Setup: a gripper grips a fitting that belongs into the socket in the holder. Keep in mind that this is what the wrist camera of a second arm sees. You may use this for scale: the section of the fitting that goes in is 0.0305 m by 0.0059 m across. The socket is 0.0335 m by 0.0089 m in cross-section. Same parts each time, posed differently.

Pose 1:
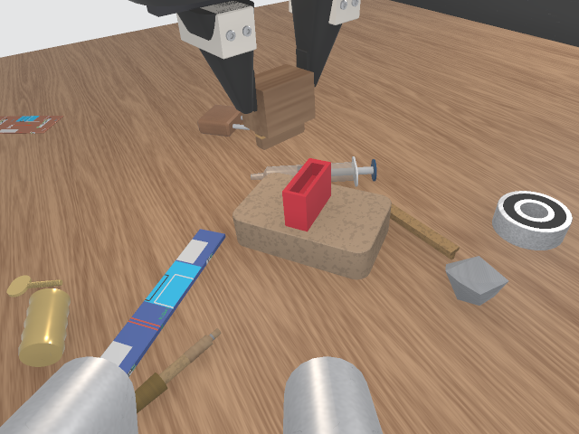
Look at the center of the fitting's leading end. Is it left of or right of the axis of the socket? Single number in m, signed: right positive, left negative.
-0.0140

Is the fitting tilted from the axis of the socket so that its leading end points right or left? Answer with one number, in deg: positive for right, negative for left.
0.5

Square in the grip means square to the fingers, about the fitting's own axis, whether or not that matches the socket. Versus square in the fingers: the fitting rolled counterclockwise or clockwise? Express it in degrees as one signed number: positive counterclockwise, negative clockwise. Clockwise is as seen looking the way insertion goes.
-0.6

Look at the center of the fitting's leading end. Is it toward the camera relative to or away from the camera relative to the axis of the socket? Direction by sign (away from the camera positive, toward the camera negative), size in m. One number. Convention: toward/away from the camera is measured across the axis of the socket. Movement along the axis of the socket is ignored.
-0.0008

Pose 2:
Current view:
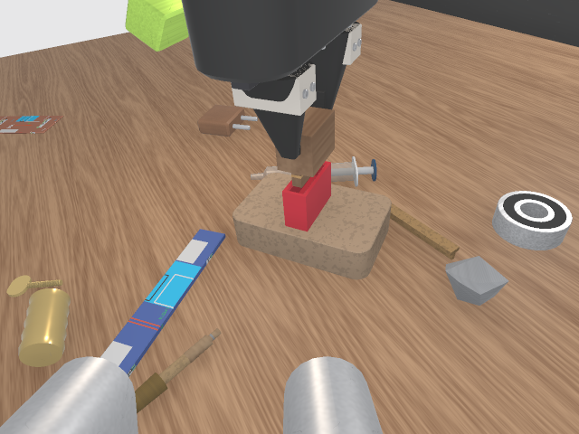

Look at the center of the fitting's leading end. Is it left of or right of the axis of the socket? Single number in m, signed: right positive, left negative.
0.0000

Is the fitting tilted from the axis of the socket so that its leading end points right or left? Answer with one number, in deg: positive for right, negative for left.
0.0

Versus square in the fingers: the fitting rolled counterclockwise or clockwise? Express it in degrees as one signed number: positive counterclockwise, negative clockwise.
0.0

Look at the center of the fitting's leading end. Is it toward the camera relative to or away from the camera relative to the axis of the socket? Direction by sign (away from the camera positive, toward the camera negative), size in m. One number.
0.0000

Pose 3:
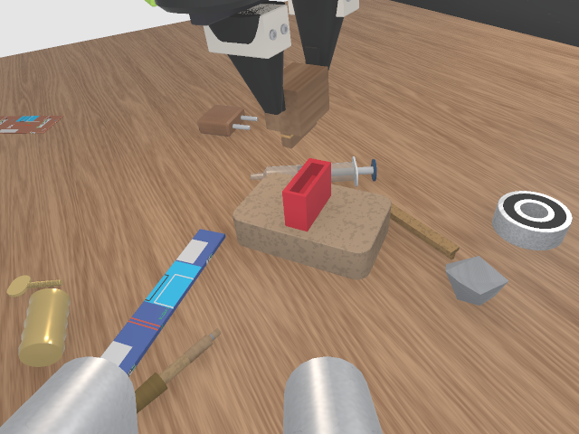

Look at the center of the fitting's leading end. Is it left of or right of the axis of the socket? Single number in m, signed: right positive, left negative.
-0.0032

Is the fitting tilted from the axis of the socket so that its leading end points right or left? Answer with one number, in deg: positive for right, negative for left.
1.7

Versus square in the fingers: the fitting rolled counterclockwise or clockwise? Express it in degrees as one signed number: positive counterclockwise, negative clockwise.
3.1

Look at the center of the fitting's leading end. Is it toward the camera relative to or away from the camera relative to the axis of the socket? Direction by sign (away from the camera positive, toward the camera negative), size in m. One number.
0.0067

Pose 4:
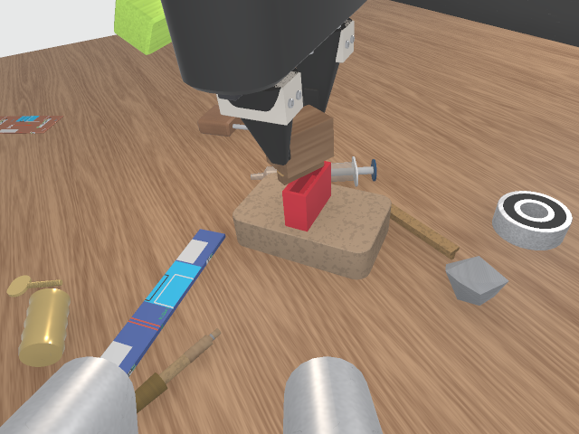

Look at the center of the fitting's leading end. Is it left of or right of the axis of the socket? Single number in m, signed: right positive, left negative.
-0.0036

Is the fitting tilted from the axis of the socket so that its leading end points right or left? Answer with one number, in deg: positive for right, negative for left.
1.3

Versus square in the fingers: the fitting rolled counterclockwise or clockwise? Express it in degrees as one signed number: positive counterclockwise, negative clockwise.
-29.5

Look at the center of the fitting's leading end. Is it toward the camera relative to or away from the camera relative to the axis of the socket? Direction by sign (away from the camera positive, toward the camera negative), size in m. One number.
0.0004

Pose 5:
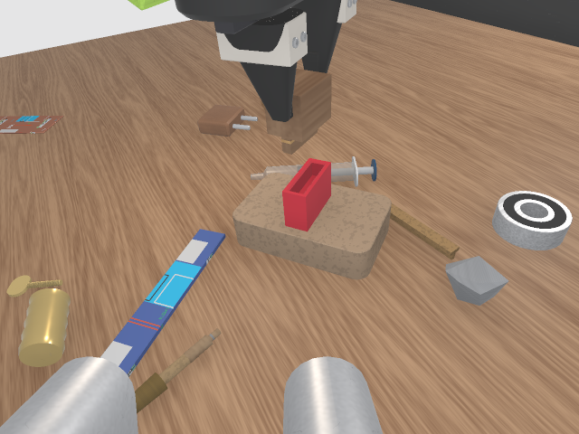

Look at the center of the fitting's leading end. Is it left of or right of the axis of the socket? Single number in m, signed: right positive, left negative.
-0.0031

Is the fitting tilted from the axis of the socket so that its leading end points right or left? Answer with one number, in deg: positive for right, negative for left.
-0.6

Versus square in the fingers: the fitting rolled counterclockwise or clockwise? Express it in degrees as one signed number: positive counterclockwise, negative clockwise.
-6.0

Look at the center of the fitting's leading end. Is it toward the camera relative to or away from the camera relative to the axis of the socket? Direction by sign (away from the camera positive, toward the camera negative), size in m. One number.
0.0024

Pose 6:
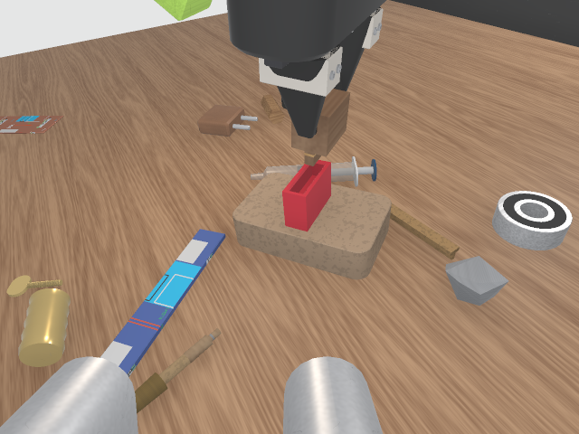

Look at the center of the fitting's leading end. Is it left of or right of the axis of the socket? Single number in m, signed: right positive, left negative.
0.0072

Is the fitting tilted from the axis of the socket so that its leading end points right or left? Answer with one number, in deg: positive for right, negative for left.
-4.3

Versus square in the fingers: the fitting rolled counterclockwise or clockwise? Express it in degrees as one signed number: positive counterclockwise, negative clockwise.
0.0

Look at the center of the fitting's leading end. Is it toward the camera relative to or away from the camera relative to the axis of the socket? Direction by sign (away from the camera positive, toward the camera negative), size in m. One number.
0.0145
